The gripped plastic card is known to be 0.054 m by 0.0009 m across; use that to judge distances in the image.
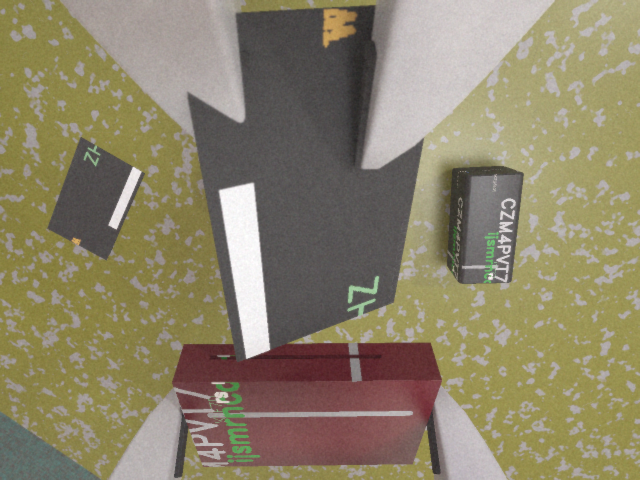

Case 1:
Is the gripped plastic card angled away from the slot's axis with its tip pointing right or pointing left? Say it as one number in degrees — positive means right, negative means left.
0
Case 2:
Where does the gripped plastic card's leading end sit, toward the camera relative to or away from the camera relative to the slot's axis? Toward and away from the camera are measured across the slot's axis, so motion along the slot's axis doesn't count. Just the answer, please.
away
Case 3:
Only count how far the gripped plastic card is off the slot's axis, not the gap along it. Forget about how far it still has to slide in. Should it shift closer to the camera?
Yes
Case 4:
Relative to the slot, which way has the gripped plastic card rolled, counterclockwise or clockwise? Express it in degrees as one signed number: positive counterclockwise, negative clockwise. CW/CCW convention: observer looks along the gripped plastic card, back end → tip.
25
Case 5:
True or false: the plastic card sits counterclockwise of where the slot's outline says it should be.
True.
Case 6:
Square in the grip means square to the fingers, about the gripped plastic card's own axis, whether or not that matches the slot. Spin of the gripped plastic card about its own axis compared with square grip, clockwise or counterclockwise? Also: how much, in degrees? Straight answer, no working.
counterclockwise, 25 deg
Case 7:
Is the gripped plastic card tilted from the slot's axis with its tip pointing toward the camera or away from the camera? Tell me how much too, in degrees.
0 deg
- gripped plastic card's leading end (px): [321, 329]
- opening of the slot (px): [295, 356]
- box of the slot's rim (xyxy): [211, 354, 379, 359]
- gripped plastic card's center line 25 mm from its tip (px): [322, 268]
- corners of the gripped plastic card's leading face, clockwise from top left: [241, 358], [388, 302], [390, 304], [242, 360]
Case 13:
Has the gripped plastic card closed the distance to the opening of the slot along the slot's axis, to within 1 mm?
no
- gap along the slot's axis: 9.1 mm
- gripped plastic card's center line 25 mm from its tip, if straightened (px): [322, 268]
